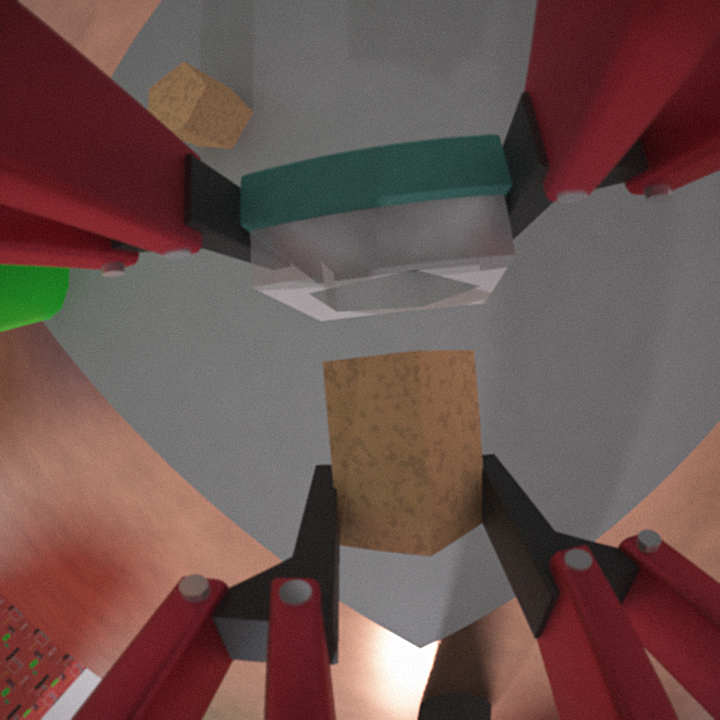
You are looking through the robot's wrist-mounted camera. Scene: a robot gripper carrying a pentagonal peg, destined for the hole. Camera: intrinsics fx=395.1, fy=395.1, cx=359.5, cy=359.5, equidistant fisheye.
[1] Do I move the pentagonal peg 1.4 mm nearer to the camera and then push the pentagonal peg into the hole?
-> Yes. It's already straight, so go ahead.
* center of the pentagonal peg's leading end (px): (396,357)
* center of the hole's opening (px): (392,295)
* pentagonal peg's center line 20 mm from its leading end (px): (403,447)
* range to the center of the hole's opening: 8.8 cm
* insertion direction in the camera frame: [-0.08, -0.99, 0.06]
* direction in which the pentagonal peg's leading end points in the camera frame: [-0.08, -0.99, 0.06]
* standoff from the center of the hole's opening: 13.8 mm
